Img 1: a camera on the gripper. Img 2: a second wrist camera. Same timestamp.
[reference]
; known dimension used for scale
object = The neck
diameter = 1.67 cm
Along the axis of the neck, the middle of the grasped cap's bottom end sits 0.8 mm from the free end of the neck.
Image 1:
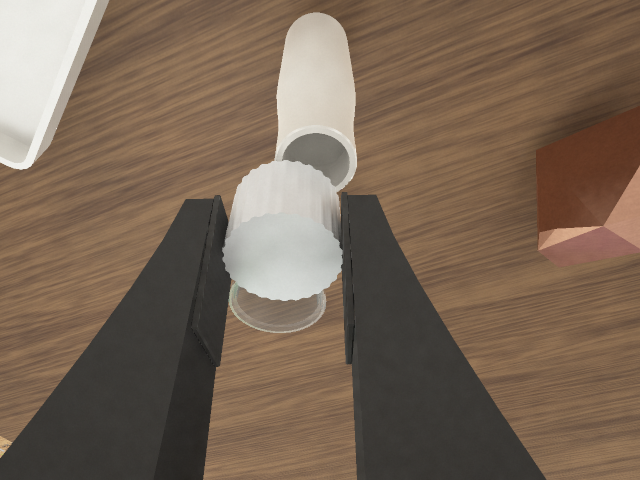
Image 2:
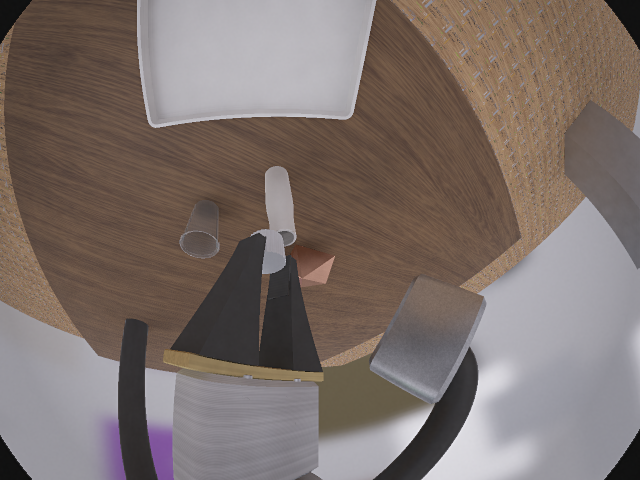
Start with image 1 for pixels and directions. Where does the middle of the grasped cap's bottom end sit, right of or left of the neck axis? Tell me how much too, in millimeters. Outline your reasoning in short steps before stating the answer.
Leading end at (287, 205), neck at (315, 164)
Gap along the axis ≈ 0.8 mm
Pushed straight on, it lands at (287, 203)
Its miss has a component of 26.5 px left
Scale that way ≈ 4.8 px/mm
Offset = 26.5 / 4.8 = 5.5 mm
Answer: 5.5 mm left

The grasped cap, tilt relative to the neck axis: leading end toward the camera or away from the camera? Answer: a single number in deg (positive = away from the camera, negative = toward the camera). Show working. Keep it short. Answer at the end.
If it were straight, the grasped cap would be seen about 37° from end-on
It's seen about 37° from end-on
Its back end leans 37 - 37 = 0°
Answer: 0

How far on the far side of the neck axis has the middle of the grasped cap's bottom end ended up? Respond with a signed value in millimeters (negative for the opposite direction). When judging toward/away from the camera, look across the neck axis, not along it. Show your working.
Image 1: leading end at (287, 205), neck at (315, 164)
Image 2: leading end at (265, 241), neck at (283, 238)
Let g be the gap along the axis, d the offset away from image 1's camera, and s the offset to the right in image 1
s ≈ -5.5 mm
In image 1 it looks 8.8 mm out along the axis: 0.52 g + 0.85 d + 0.05 s = 8.8
In image 2 it looks 0.4 mm out along the axis: 0.75 g + 0.31 d + 0.59 s = 0.4
Solving: g = 0.6 mm, d = 10.3 mm
Answer: 10.3

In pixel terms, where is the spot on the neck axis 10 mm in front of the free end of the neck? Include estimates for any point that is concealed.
(315, 192)

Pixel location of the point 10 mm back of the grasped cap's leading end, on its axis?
(284, 235)

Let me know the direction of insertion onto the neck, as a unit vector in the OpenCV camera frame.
[0.00, -0.65, 0.76]

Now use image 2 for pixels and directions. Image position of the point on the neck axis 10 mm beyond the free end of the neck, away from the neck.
(285, 250)

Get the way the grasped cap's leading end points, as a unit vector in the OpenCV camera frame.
[-0.20, -0.75, 0.64]

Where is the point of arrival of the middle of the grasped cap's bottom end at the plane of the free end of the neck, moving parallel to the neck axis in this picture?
(265, 240)
